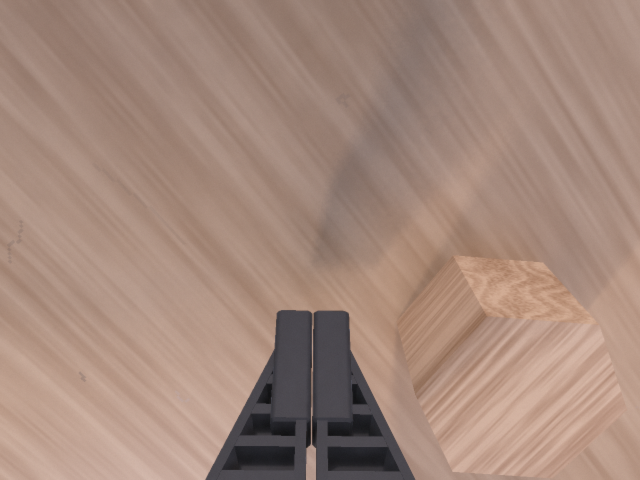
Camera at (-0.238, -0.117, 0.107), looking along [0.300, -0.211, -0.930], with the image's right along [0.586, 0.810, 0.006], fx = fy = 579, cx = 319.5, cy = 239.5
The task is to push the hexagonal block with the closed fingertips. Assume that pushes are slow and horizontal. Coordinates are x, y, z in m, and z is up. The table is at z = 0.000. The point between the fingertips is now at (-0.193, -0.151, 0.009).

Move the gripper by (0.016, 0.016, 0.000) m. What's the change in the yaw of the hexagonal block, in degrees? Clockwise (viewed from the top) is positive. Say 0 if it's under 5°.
0
